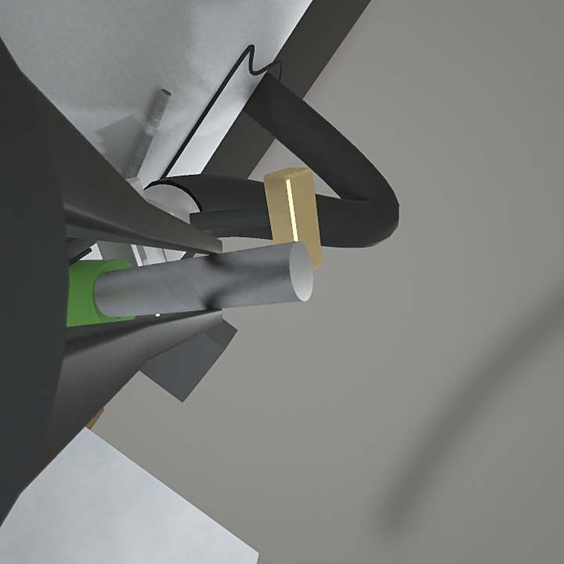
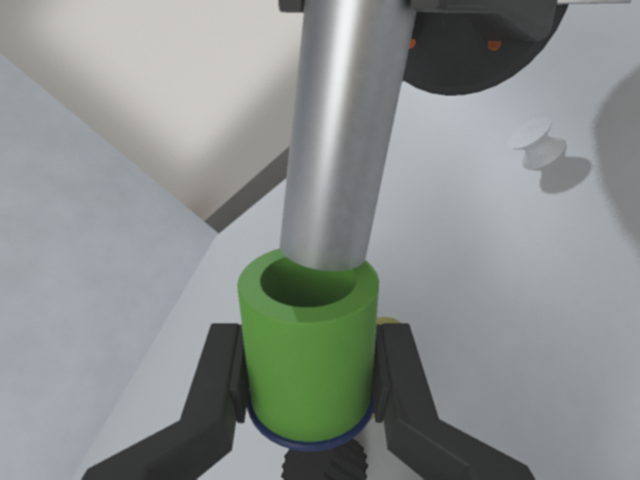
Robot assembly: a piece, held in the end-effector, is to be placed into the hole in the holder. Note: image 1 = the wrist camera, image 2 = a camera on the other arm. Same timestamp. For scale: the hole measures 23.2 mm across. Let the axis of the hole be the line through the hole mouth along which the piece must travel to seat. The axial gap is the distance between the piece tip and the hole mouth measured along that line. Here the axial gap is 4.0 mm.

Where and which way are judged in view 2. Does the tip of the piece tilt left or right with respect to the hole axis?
Left

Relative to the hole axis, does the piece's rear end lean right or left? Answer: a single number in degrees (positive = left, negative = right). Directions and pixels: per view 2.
-8

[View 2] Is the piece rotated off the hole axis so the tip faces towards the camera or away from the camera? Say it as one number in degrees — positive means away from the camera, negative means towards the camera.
-3

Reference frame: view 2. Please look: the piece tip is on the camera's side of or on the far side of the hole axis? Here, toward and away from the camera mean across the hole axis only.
Far side

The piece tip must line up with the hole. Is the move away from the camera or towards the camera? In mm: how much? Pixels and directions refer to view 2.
6.7 mm towards

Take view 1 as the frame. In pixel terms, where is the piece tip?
(114, 294)

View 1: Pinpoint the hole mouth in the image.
(119, 294)

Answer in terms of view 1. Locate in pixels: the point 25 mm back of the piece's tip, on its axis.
(155, 289)

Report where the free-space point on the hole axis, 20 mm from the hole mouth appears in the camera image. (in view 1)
(153, 294)

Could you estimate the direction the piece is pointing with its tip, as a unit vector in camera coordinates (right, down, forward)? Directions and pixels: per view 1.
[-0.90, 0.10, 0.43]

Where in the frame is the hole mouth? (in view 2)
(308, 277)

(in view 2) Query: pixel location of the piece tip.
(322, 249)

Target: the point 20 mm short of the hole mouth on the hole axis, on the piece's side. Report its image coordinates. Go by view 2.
(306, 200)

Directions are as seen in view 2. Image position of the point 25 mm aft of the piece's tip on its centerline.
(338, 150)

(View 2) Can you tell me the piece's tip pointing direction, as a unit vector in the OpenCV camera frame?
[-0.13, 0.90, 0.42]

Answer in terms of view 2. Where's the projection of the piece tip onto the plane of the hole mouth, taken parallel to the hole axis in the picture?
(323, 262)

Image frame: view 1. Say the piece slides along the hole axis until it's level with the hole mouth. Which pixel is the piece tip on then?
(107, 294)
